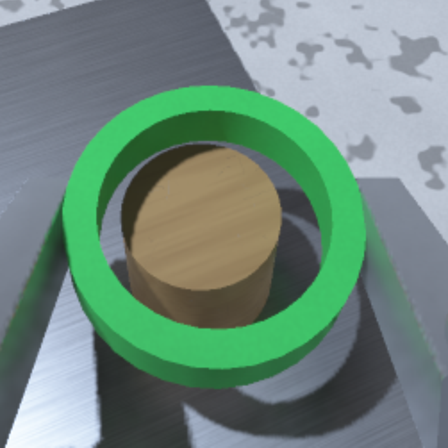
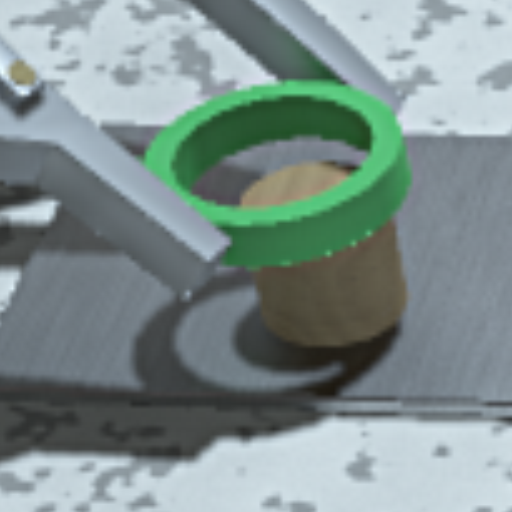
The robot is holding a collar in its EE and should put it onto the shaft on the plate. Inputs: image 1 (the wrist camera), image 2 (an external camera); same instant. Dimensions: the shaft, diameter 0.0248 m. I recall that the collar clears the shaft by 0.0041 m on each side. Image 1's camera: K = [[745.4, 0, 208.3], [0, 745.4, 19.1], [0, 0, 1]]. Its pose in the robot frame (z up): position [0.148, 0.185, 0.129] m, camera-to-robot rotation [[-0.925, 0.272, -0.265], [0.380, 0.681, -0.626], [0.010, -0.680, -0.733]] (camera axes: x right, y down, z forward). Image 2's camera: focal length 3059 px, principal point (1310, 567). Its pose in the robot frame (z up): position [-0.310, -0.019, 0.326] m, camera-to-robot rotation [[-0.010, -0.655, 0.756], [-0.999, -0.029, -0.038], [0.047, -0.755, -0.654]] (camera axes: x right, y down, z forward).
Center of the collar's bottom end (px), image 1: (211, 236)
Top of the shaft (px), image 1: (201, 211)
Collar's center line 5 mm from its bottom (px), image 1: (213, 220)
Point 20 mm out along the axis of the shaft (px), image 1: (201, 138)
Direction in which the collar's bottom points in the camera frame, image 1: [-0.05, 0.66, 0.75]
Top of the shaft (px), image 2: (315, 201)
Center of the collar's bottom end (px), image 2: (284, 193)
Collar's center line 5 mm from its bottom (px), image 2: (278, 169)
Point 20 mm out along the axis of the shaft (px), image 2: (295, 101)
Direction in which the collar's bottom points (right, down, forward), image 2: [0.00, 0.74, 0.67]
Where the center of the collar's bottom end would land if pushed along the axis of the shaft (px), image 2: (286, 199)
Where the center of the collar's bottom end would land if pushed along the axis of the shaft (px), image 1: (211, 240)

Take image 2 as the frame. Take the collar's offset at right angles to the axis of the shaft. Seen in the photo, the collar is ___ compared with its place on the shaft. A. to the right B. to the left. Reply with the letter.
B

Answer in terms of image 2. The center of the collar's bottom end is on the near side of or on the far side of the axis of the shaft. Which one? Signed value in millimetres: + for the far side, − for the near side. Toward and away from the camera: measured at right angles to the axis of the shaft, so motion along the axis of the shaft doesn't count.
+1.9

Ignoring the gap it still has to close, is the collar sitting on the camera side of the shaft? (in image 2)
No

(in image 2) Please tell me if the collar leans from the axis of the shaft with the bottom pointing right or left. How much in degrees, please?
Right, 3°

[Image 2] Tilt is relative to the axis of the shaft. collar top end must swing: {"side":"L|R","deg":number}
{"side":"R","deg":3}

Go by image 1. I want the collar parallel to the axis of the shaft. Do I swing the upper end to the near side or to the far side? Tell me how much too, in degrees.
Far side, 2°

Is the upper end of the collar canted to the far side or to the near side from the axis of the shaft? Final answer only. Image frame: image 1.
Near side
